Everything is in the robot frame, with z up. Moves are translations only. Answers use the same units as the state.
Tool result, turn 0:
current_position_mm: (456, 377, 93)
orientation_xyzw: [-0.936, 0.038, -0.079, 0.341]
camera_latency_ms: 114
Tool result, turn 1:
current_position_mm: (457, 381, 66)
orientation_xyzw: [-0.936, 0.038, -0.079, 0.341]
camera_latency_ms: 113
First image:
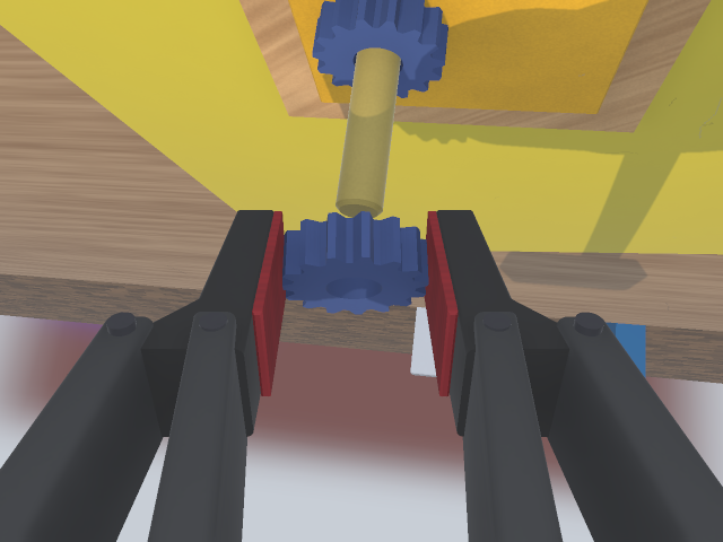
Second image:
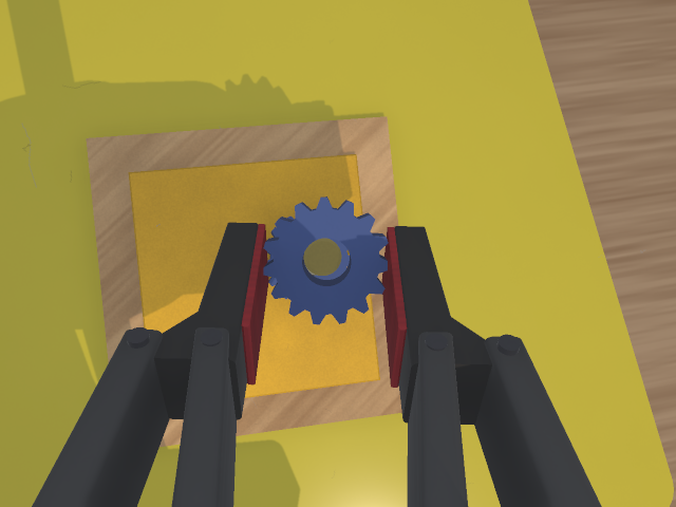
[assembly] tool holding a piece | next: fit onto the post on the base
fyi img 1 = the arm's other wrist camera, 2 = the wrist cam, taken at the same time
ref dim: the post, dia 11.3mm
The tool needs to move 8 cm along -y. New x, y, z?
(457, 301, 66)
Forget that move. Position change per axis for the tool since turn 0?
(1, 4, -27)
